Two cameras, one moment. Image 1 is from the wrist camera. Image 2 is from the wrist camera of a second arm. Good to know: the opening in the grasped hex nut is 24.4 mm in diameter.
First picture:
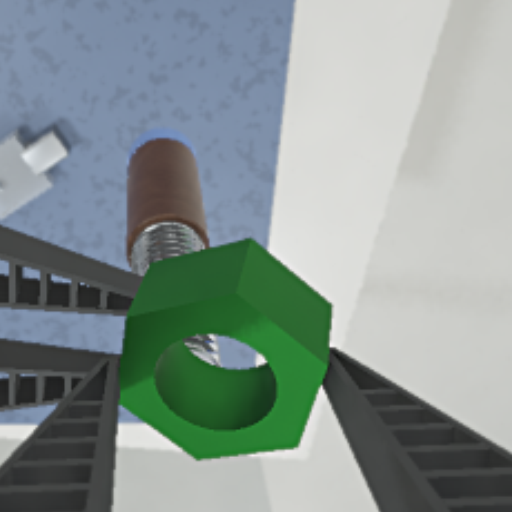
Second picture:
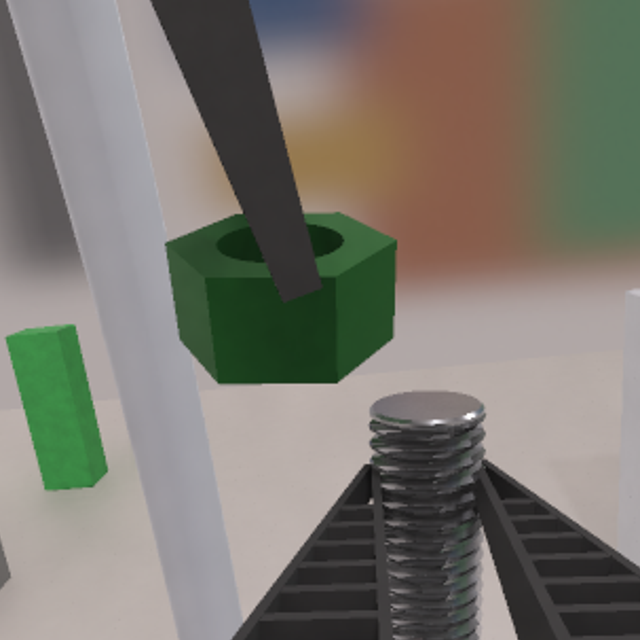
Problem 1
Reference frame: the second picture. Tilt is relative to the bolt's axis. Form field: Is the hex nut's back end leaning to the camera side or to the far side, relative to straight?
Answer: The back end leans 14° to the camera side.
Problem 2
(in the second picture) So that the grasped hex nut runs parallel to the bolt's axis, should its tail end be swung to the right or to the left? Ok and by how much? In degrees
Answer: 2° left
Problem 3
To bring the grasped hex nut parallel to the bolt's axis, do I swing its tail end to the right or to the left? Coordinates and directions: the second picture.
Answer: left
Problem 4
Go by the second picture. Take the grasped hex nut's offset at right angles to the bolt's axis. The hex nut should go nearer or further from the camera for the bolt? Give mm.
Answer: Nearer, 7.7 mm.
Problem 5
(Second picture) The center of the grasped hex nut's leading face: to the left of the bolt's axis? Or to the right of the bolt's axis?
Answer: left
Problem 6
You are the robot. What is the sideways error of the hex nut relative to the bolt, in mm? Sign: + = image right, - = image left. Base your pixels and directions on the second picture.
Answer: -27.9 mm
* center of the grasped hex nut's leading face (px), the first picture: (230, 324)
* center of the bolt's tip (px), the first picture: (176, 382)
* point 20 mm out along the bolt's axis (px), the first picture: (180, 438)
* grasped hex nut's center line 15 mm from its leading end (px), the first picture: (219, 367)
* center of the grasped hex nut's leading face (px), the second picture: (286, 340)
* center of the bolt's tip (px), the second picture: (426, 404)
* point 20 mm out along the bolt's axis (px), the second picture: (425, 303)
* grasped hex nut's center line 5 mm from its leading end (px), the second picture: (284, 317)
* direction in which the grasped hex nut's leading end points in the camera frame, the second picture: [0.02, 0.82, 0.57]
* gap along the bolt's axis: 13.0 mm
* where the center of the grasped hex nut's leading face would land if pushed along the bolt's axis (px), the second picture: (290, 401)
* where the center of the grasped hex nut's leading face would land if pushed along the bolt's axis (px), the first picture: (225, 291)
